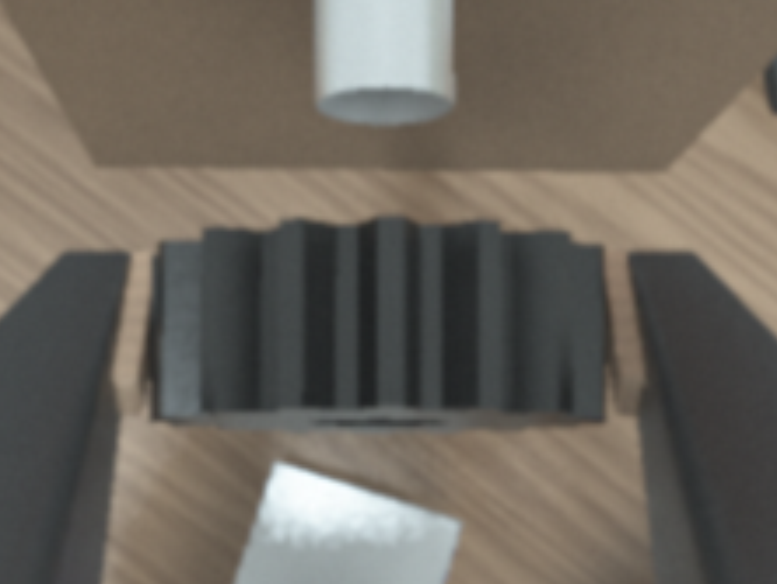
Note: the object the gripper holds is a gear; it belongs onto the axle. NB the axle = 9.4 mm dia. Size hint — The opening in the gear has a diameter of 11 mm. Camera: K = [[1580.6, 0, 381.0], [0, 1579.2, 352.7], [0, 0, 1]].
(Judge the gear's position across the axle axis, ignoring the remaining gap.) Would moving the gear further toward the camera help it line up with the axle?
Yes
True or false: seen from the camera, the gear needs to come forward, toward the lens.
True
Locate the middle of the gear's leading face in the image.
[379, 256]
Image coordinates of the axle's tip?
[384, 105]
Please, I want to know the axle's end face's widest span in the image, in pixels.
135 px
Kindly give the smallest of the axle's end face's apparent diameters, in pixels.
37 px
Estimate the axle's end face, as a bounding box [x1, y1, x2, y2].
[317, 86, 452, 123]
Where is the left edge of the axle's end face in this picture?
[317, 105]
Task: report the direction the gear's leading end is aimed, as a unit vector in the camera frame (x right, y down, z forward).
[0.00, -1.00, 0.10]
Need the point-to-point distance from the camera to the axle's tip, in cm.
11.1 cm
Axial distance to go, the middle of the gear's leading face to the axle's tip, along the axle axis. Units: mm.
8 mm
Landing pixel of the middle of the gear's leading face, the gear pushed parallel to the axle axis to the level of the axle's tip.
[379, 156]
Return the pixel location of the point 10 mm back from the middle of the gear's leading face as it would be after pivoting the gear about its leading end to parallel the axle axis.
[379, 384]
